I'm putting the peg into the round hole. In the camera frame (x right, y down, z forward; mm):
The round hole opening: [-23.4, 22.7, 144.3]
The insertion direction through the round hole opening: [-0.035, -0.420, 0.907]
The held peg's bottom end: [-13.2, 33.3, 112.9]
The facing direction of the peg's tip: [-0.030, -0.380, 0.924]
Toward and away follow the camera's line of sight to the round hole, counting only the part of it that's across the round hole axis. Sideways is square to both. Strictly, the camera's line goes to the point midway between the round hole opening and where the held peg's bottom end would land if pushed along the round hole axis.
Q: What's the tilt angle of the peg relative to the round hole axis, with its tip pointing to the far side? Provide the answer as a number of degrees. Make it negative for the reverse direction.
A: 2
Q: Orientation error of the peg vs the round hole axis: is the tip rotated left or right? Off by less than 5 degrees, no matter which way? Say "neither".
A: neither
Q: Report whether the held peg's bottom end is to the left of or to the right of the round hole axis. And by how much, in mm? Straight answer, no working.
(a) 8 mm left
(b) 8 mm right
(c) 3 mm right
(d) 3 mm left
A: b
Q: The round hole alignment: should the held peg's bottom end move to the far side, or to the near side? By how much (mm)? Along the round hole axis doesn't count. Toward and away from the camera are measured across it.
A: far side, 5 mm
